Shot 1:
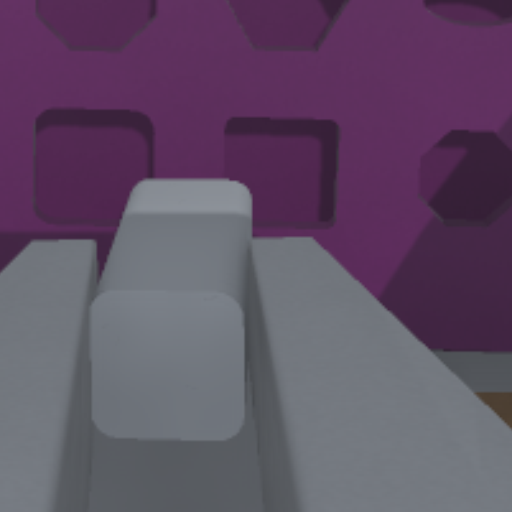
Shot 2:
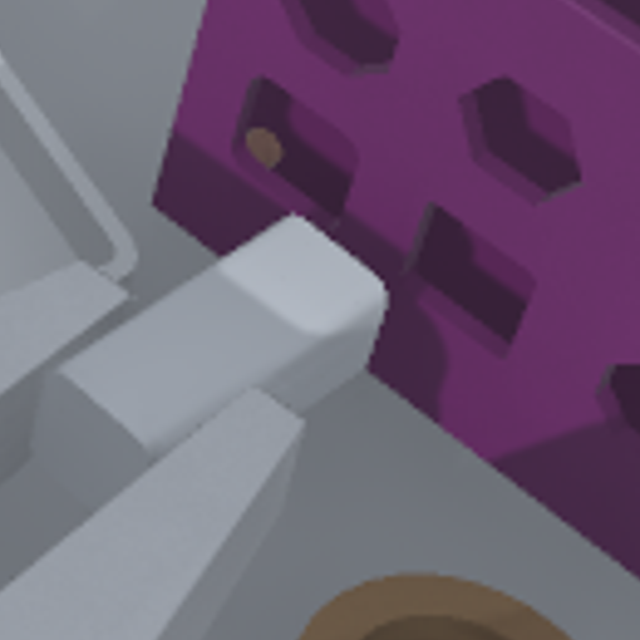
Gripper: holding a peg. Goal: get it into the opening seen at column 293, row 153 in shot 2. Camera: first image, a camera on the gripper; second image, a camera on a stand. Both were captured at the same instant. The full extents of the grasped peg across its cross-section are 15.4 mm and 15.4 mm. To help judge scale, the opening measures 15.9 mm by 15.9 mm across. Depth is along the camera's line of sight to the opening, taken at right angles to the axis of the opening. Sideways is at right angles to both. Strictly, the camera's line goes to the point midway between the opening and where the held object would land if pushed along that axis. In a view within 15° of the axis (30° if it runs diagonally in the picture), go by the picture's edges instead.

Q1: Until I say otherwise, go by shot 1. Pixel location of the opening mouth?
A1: [93, 167]
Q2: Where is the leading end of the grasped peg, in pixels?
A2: [191, 239]
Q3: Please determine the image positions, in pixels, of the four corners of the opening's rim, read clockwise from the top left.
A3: [33, 107], [155, 110], [152, 227], [32, 224]
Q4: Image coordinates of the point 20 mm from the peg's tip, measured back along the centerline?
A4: [180, 296]
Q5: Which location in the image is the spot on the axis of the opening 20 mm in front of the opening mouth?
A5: [81, 221]
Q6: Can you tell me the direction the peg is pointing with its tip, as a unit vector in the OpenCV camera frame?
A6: [0.09, -0.11, 0.99]
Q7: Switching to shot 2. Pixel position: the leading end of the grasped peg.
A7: [324, 293]
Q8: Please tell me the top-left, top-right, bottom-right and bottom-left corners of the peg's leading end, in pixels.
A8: [287, 205], [392, 288], [361, 379], [260, 297]
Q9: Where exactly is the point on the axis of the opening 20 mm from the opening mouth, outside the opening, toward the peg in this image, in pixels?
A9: [183, 239]
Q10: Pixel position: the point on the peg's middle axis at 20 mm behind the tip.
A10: [206, 372]
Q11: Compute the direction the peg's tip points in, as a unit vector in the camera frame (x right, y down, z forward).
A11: [0.77, -0.37, 0.52]
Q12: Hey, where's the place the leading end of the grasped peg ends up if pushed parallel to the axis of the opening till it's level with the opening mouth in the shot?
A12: [372, 253]
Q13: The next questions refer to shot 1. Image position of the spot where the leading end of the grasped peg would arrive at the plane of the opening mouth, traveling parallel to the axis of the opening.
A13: [191, 214]
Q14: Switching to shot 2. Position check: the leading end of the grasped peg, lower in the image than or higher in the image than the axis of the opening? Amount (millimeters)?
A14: lower, 14.3 mm
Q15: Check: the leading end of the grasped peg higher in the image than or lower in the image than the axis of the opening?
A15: lower
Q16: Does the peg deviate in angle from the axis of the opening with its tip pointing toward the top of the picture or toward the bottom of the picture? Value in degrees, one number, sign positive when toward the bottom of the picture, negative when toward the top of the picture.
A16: +4
